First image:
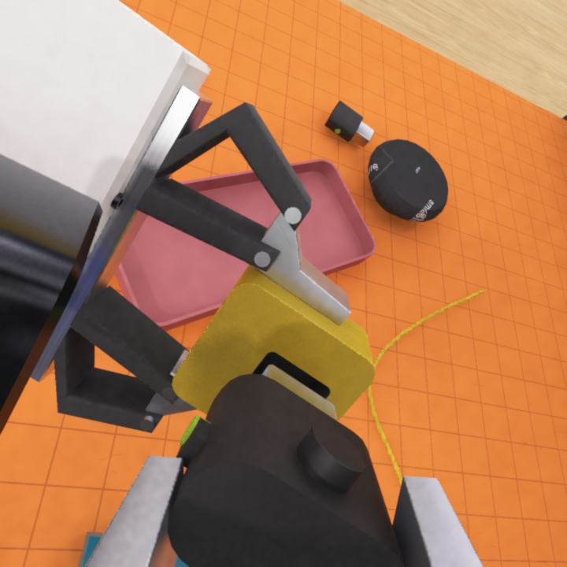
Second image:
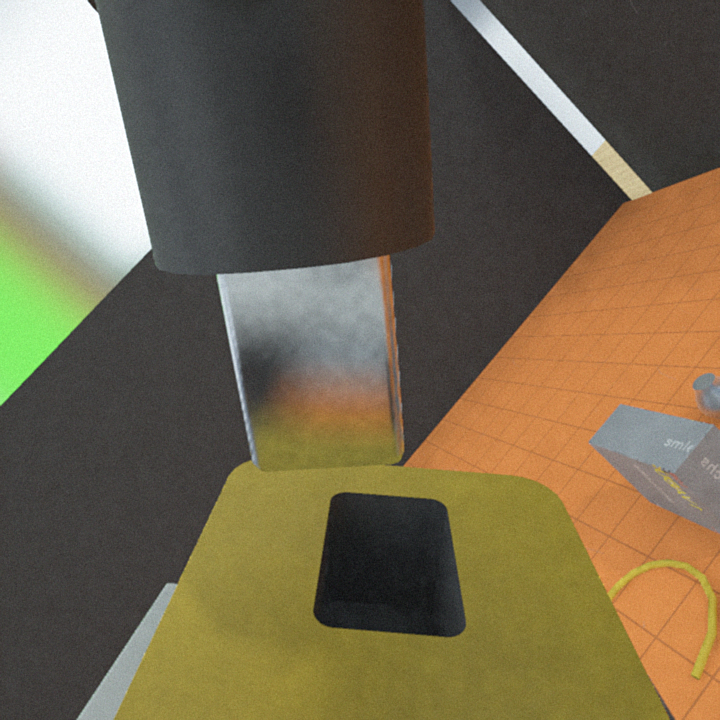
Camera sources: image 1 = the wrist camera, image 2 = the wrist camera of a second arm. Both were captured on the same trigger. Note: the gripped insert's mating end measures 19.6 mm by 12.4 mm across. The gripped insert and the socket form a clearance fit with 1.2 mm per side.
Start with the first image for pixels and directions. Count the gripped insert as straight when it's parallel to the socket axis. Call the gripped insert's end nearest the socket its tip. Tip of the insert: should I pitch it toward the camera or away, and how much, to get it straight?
Toward, 8°
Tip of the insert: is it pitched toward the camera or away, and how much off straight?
Away, 8°
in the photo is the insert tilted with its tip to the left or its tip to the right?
left
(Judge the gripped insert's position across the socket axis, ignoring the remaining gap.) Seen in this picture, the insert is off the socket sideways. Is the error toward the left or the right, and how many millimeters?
Toward the right, 0.9 mm
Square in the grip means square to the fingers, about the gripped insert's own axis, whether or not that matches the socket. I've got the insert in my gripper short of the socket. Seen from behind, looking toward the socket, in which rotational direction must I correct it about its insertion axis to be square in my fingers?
Counter-clockwise
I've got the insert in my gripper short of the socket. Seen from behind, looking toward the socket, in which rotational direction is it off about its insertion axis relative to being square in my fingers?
Clockwise
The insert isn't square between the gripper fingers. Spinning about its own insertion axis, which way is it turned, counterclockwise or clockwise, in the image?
clockwise
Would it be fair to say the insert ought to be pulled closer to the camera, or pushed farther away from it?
pushed
